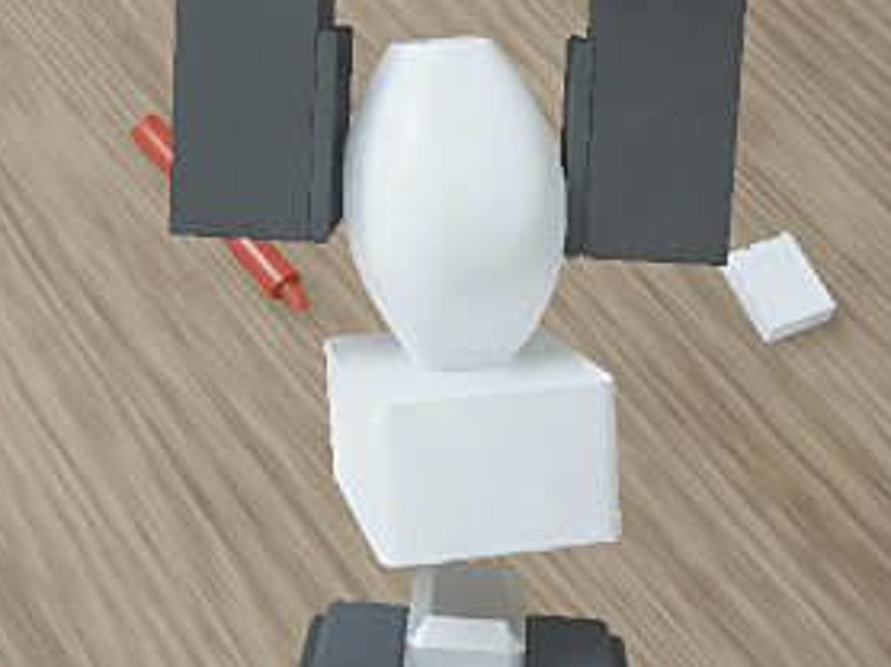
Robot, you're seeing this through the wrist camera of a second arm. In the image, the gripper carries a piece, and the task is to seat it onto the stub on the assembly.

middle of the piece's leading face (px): (467, 505)
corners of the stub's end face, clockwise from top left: (433, 559), (506, 564), (507, 622), (427, 616)
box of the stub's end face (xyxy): [427, 559, 507, 622]
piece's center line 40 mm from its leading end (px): (441, 75)
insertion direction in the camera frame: [-0.04, 0.99, 0.12]
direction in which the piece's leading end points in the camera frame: [0.06, 0.99, 0.12]
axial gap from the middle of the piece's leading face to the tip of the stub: 6 mm
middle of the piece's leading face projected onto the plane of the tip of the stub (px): (463, 570)
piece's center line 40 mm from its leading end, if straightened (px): (490, 75)
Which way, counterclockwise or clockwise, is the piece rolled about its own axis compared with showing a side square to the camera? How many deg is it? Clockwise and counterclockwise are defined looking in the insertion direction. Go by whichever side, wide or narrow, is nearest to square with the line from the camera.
counterclockwise, 12 degrees
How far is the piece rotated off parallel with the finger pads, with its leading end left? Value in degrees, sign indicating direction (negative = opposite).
-6
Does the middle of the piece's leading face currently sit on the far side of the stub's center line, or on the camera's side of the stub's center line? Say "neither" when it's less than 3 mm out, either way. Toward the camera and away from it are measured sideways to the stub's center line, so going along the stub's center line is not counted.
far side
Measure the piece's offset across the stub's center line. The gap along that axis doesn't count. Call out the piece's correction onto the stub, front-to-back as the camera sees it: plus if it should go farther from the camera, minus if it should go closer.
-5 mm
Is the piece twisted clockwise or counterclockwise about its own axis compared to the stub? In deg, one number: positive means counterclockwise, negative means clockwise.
14
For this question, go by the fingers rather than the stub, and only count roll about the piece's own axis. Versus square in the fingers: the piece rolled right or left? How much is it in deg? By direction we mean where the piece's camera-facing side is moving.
right, 14 degrees
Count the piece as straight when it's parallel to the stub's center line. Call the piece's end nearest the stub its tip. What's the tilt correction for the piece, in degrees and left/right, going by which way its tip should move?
6° left
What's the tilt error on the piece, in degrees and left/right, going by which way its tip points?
6° right
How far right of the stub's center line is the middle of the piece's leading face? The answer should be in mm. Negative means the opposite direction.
-1
